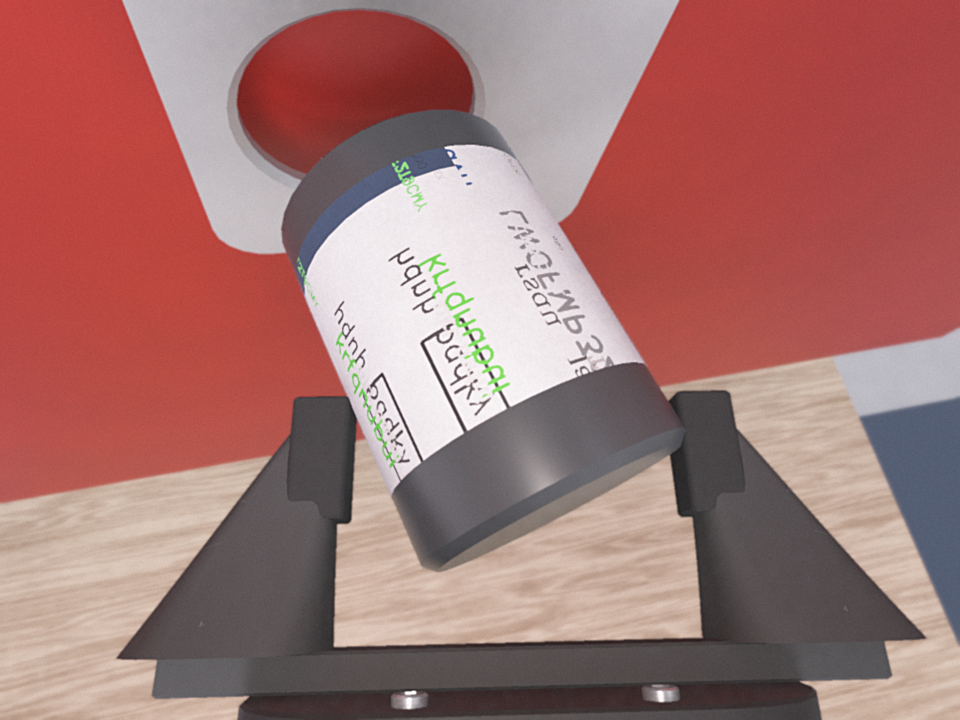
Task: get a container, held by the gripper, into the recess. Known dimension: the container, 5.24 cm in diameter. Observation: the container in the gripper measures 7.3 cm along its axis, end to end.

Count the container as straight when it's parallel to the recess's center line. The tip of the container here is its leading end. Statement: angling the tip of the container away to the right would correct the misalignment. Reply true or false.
true
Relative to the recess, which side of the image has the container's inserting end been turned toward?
Left
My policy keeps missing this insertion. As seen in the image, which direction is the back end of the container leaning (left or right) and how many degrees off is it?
Right, 15 degrees
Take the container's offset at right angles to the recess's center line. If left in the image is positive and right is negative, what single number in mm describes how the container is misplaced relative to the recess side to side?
-4.7 mm
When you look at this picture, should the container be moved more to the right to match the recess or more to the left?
left
